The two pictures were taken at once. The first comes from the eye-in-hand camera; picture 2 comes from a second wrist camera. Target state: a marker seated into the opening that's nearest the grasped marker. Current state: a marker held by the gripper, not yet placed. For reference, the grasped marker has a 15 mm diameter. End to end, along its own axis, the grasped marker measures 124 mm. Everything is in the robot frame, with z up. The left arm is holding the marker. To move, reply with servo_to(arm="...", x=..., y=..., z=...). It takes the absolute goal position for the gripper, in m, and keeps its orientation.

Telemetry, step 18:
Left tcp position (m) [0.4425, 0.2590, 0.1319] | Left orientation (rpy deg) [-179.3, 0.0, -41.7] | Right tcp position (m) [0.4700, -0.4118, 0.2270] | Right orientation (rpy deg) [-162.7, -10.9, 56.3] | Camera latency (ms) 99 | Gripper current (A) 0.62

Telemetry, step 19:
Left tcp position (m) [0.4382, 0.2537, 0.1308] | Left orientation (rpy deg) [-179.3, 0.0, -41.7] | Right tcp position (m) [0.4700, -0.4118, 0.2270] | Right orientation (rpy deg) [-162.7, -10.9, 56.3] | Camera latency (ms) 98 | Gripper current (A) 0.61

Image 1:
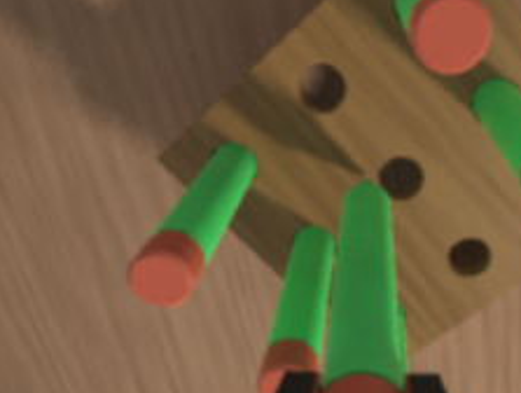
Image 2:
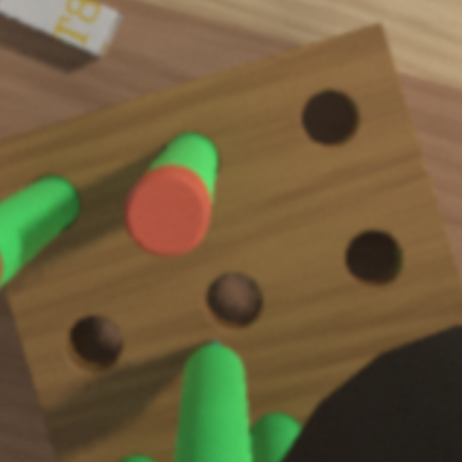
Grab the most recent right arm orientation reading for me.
[-162.7, -10.9, 56.3]

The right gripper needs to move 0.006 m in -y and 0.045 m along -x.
servo_to(arm="right", x=0.4250, y=-0.4178, z=0.2270)
